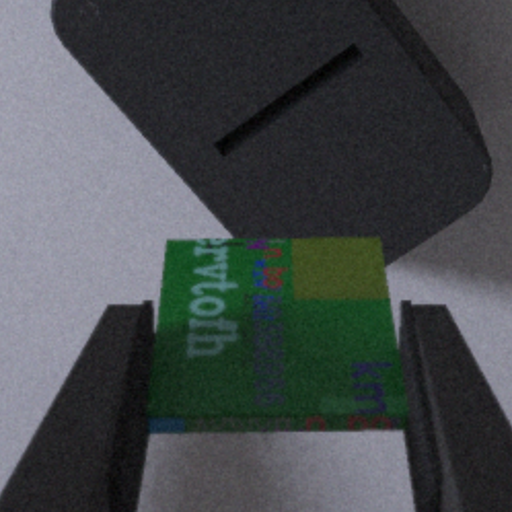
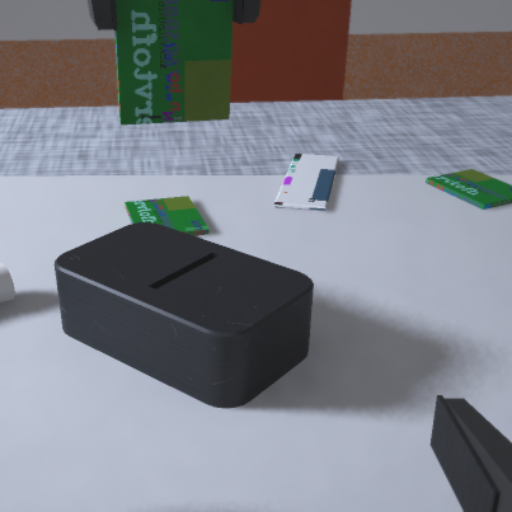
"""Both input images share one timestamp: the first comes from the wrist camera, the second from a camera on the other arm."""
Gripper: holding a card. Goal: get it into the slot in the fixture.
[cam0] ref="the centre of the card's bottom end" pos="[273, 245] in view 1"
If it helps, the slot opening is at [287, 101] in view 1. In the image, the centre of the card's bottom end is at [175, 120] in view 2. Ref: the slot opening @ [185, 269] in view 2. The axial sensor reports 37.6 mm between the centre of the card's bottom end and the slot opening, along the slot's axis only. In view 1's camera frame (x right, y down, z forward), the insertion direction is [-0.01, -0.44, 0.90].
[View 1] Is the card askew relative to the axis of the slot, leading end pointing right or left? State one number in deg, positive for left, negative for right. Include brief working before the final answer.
Leading end at [273, 245]
30 mm back along its center line: [277, 411]
If it were straight, that would be at [273, 396]
The difference has a component of 3.6 px right
At about 10.79 px/mm, that's 3.6 / 10.79 = 0.3 mm
Its tail end leans asin(0.3 / 30) = 1° that way, so its leading end points left
So: 1
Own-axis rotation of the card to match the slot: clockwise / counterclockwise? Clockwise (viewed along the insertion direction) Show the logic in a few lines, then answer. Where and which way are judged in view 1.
Across its leading end, its midline runs from [166, 246] to [379, 244]
Matched to the slot, that would run from [191, 300] to [359, 187]
So it's rolled about 38° clockwise
So: Counterclockwise
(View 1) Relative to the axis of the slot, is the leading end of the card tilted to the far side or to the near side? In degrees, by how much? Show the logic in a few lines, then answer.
If it were straight, the card would be seen about 28° from end-on
It's seen about 31° from end-on
Its tail end leans 31 - 28 = 3° to the far side, so its leading end points to the near side
So: 3 deg to the near side
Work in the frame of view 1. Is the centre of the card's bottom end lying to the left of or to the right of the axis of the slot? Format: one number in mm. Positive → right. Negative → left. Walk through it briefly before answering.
Leading end at [273, 245], slot at [287, 101]
Gap along the axis ≈ 37.6 mm
Pushed straight in, it lands at [273, 118]
Its miss has a component of 14.6 px left
Scale that way ≈ 7.24 px/mm
Offset = 14.6 / 7.24 = 2.0 mm
So: -2.0
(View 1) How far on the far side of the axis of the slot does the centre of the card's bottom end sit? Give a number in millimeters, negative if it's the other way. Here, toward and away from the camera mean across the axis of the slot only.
2.5
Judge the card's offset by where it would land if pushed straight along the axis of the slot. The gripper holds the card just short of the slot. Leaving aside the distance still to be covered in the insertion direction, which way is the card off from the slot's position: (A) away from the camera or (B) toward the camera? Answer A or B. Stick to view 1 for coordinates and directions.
A
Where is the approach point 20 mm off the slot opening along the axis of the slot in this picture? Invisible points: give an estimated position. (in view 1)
[289, 161]
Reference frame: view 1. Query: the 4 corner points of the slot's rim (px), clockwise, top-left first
[212, 144], [353, 43], [364, 57], [224, 157]
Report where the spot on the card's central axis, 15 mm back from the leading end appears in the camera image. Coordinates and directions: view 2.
[174, 49]
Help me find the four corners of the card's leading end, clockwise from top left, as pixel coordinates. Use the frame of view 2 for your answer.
[119, 122], [227, 116], [229, 119], [120, 125]
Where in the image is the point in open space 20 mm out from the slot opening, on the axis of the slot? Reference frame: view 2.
[183, 193]
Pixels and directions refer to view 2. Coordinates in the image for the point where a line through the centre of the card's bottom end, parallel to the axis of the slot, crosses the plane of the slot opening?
[179, 275]
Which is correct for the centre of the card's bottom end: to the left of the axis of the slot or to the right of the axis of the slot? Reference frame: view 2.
Left
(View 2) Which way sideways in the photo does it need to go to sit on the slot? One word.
right
